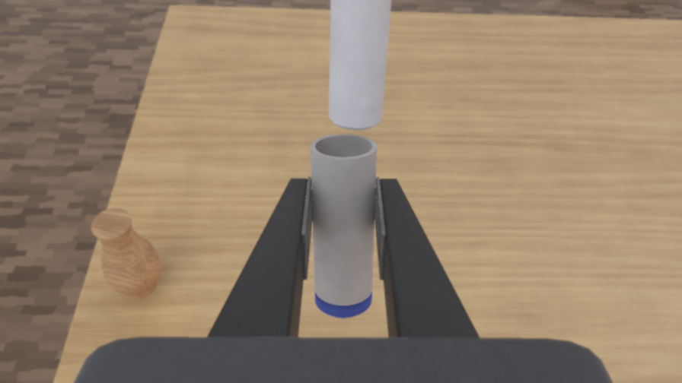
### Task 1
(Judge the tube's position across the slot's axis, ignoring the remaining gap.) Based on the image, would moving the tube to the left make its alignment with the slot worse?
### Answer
No
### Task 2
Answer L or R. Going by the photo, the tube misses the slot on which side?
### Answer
R
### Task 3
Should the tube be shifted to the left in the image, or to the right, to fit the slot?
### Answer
It should be shifted to the left.
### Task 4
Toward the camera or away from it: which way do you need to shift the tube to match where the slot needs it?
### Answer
Toward
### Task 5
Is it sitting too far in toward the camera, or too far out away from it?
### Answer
Too far out away from it
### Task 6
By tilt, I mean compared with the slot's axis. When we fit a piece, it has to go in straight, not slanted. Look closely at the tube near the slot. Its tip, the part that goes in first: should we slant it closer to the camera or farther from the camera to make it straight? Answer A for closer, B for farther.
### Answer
A
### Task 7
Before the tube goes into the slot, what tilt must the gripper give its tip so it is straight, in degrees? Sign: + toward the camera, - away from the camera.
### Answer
+6.6°
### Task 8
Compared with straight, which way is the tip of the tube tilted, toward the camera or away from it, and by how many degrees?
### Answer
Away from the camera, 6.6°
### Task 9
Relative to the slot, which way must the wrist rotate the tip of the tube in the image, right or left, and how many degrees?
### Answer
Right, 1.8 degrees
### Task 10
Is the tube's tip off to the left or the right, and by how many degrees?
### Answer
The left, 1.8°
